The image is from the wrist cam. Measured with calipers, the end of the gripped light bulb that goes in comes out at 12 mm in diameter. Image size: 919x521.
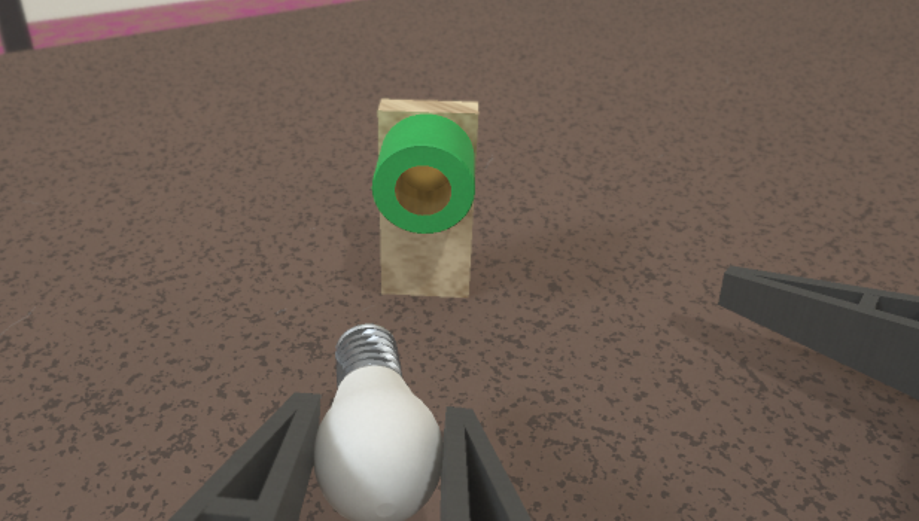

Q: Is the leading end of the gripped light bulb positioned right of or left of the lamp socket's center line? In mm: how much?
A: Left, 6.7 mm
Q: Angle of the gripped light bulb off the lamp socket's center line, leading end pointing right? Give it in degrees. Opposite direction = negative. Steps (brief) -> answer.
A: Leading end at (365, 347)
30 mm back along its center line: (382, 479)
If it were straight, that would be at (339, 485)
The difference has a component of 41.4 px right
At about 6.62 px/mm, that's 41.4 / 6.62 = 6.3 mm
Its back end leans asin(6.3 / 30) = 12° that way, so its leading end points left
So: -12
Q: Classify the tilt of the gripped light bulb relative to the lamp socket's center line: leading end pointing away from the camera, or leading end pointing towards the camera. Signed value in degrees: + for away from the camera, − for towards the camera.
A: +4
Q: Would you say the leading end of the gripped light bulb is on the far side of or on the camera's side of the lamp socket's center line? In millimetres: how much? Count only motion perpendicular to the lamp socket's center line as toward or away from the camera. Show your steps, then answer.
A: Leading end at (365, 347), lamp socket at (423, 191)
Gap along the axis ≈ 38.4 mm
Pushed straight in, it lands at (387, 237)
Its miss has a component of 51.4 px away from the camera
Scale that way ≈ 3.59 px/mm
Offset = 51.4 / 3.59 = 14.3 mm
So: Far side, 14.3 mm
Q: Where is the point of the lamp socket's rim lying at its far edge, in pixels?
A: (419, 215)
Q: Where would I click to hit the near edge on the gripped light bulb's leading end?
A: (369, 322)
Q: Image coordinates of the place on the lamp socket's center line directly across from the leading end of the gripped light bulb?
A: (410, 293)
